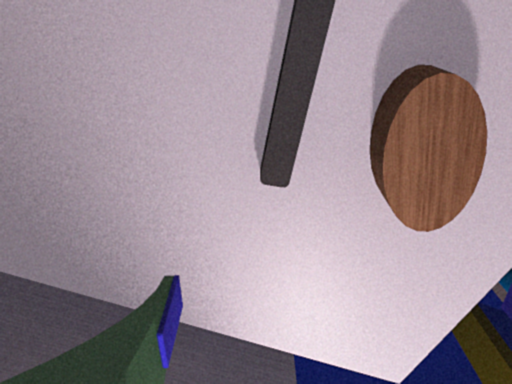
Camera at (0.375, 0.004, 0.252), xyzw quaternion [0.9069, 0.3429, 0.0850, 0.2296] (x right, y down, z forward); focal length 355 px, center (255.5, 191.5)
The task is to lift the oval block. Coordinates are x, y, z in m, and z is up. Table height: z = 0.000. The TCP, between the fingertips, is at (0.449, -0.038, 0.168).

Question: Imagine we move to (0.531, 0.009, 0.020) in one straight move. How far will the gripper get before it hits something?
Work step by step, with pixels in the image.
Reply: Path of the gripper's tip: (344, 290) to (428, 160)
Height above the table: 0.168 m to 0.020 m
Nothing is in the way.
Answer: All the way

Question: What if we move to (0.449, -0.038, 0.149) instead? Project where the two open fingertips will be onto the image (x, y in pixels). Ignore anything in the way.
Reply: (191, 251) and (474, 252)
